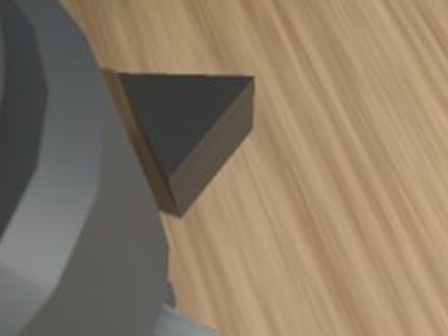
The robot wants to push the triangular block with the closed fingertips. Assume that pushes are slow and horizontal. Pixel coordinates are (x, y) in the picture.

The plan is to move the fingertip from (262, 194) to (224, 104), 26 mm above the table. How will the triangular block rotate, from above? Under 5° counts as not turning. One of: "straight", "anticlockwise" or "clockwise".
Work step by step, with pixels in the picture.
In the picture, it goes mostly up.
The center of mass is at (186, 134). Projected to the push's height, it's at (183, 123).
The push's line passes right of the center of mass.
Pushing up, right of the center of mass, turns it counterclockwise.
Answer: anticlockwise
